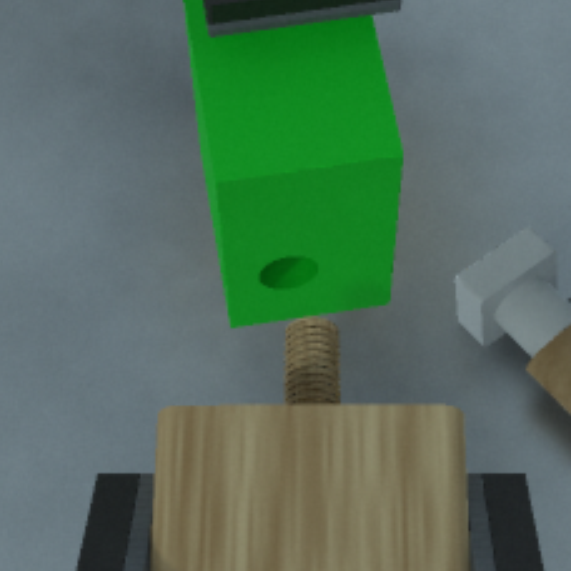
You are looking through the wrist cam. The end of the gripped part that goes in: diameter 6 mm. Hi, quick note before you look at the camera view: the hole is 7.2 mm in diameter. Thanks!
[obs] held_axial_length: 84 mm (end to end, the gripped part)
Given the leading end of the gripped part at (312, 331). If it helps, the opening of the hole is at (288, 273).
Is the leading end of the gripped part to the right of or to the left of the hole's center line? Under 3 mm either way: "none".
none

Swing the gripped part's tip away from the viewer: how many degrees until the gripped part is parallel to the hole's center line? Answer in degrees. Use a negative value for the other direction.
-5

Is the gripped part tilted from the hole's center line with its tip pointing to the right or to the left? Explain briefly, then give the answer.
Tip at (312, 331)
20 mm back along its center line: (311, 497)
If it were straight, that would be at (344, 501)
The difference has a component of 32.0 px to the left
At about 9.83 px/mm, that's 32.0 / 9.83 = 3.3 mm
Its rear end leans asin(3.3 / 20) = 9° that way, so its tip points to the right
Answer: Right

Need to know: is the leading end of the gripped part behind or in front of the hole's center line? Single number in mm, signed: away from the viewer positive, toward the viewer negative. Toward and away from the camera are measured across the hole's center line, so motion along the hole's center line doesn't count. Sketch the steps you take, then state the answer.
Tip at (312, 331), hole at (288, 273)
Gap along the axis ≈ 15.0 mm
Pushed straight in, it lands at (289, 213)
Its miss has a component of 58.6 px toward the viewer
Scale that way ≈ 4.73 px/mm
Offset = 58.6 / 4.73 = 12.4 mm
Answer: -12.4
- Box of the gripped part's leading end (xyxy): [285, 315, 339, 345]
